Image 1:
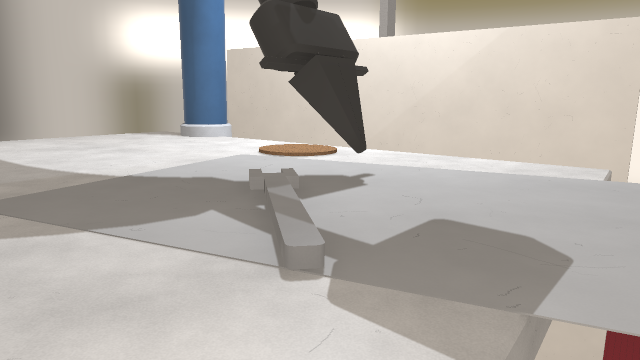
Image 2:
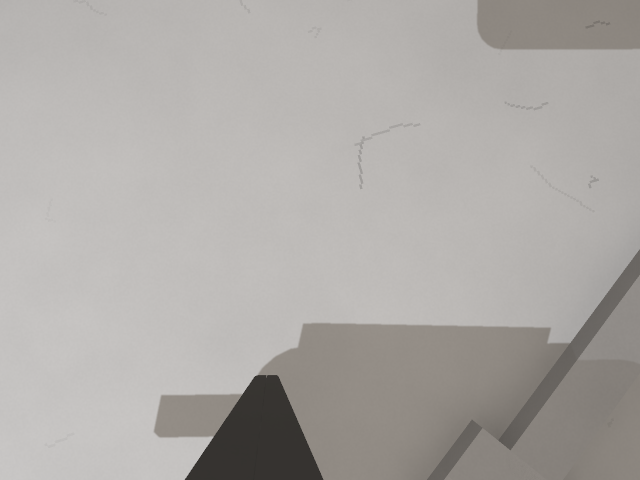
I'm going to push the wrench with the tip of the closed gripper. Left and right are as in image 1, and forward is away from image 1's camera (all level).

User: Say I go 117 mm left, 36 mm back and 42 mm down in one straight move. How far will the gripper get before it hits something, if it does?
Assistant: About 52 mm
